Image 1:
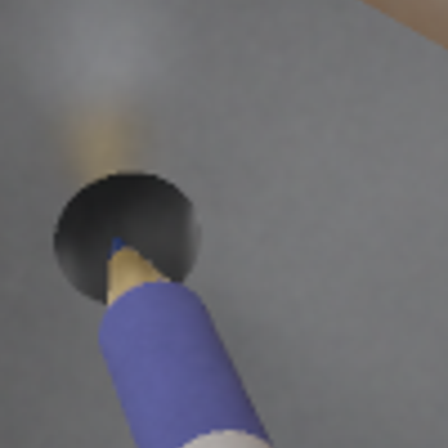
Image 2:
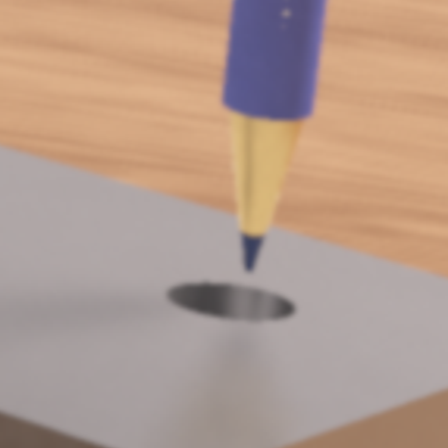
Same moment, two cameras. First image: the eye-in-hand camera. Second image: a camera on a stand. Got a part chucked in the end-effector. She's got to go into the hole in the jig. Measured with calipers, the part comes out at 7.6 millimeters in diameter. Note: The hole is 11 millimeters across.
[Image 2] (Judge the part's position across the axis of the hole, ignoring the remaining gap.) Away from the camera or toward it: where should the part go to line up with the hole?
Toward it
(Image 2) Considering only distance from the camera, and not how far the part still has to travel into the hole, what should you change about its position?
Move it closer to the camera
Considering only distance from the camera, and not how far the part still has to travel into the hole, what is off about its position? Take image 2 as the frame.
It is too far from the camera
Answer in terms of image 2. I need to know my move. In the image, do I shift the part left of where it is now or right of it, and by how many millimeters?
Left of it, 1 mm
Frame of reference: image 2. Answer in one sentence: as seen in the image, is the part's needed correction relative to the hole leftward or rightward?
Its needed correction is leftward.
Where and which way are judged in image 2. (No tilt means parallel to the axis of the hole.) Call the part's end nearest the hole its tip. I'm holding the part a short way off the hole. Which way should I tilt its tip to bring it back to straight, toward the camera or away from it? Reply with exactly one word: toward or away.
toward
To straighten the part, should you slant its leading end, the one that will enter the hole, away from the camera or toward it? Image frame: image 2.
toward
